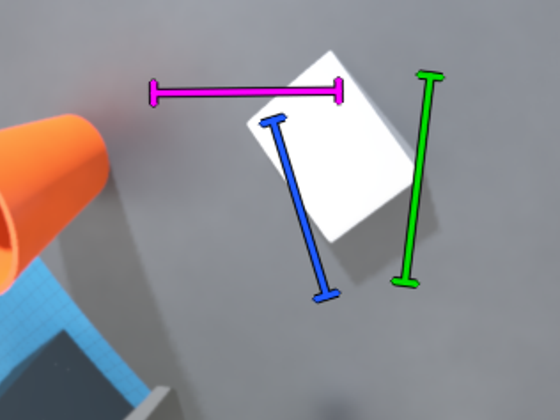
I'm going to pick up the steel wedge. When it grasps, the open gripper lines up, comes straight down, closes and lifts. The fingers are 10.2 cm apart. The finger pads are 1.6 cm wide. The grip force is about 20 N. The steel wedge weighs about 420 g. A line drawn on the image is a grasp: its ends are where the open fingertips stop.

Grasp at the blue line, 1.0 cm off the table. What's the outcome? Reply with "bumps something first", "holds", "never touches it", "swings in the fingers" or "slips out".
slips out
